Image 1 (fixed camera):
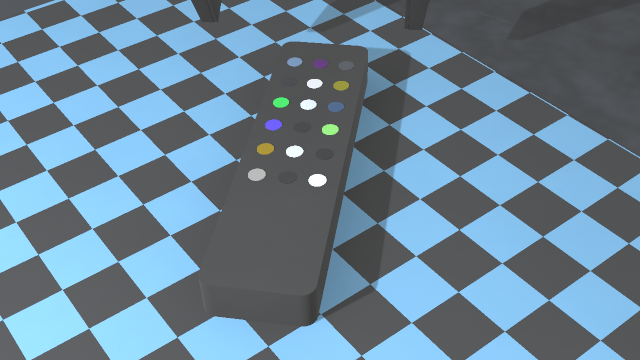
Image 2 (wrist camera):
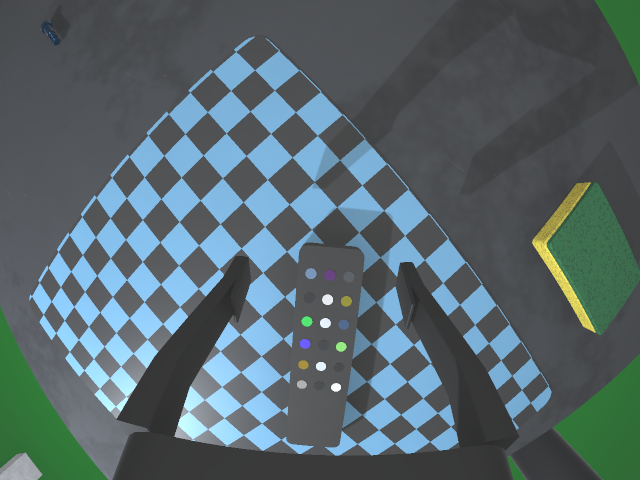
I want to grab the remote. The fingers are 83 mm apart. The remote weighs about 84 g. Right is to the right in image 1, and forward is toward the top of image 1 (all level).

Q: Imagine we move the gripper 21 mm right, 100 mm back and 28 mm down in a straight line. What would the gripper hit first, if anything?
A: The remote
